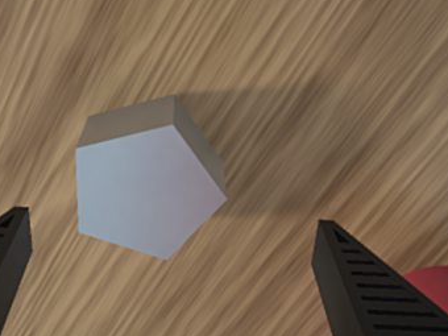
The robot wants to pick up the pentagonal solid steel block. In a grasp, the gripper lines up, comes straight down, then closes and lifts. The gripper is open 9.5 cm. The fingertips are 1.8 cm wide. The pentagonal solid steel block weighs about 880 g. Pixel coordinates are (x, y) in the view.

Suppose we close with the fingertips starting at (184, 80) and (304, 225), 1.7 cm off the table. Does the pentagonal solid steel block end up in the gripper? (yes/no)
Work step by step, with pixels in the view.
Way in: clear.
Between the pads: nothing. They close 0.3 cm to the side of it.
Answer: no
